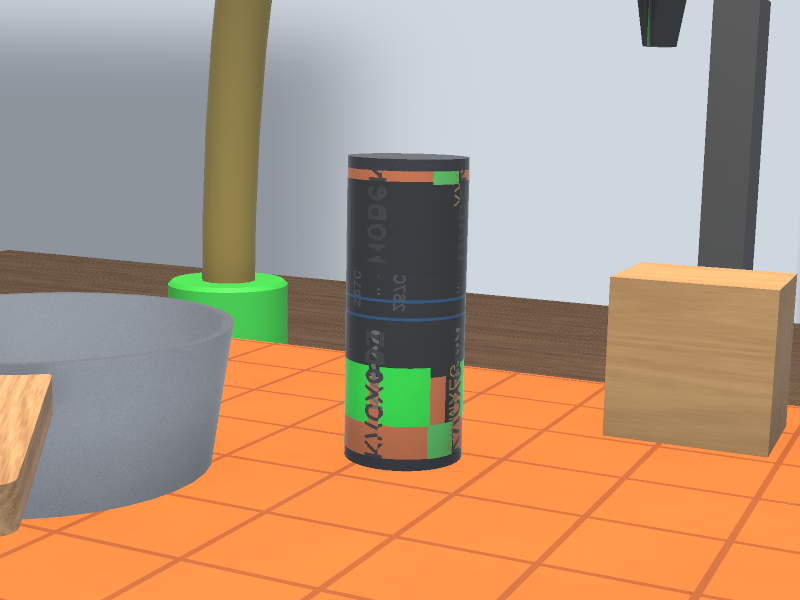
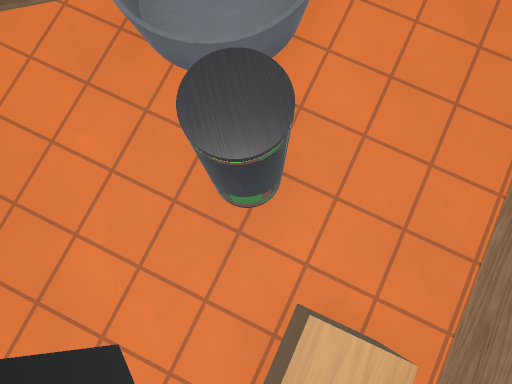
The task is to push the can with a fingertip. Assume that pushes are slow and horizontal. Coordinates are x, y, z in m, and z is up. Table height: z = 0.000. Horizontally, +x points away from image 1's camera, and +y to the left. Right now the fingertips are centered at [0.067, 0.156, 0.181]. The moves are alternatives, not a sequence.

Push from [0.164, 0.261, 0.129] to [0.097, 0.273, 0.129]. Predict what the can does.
It starts to tip over.

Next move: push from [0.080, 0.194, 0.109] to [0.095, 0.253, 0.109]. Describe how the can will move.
It starts to tip over.
